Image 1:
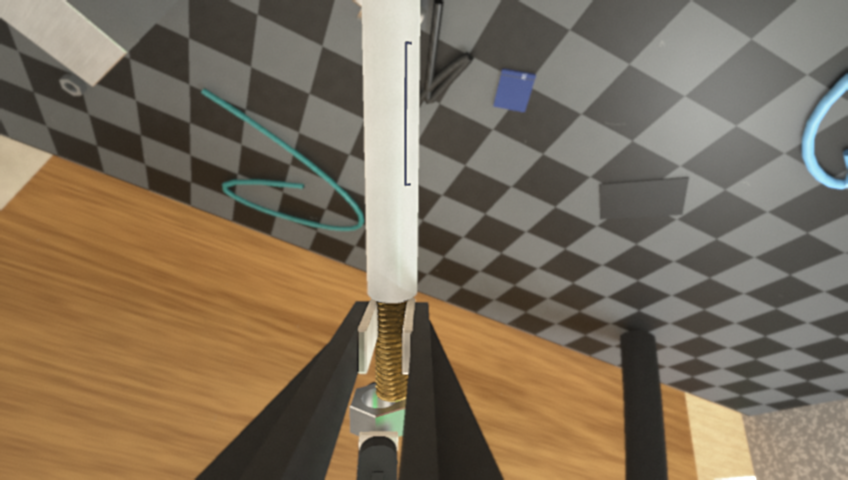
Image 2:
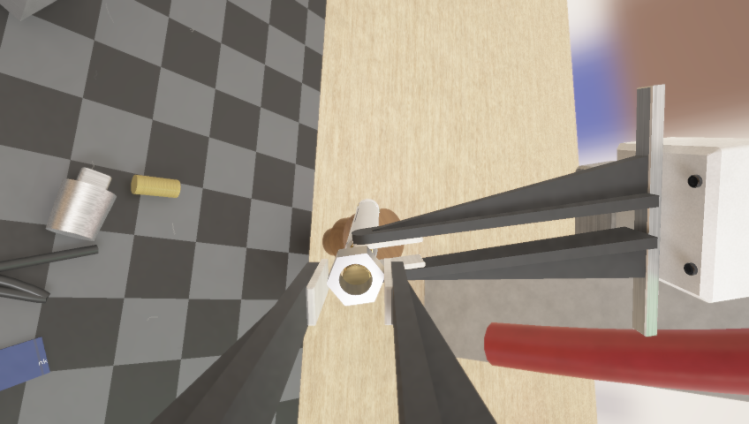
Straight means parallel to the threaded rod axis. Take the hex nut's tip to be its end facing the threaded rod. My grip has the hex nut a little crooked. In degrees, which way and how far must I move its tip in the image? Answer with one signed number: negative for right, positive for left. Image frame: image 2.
-2°
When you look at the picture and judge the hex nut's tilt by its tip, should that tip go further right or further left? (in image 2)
The tip should go further right.
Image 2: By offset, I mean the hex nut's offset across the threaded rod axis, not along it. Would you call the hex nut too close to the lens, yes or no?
Yes
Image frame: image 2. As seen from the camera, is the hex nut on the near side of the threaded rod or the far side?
near
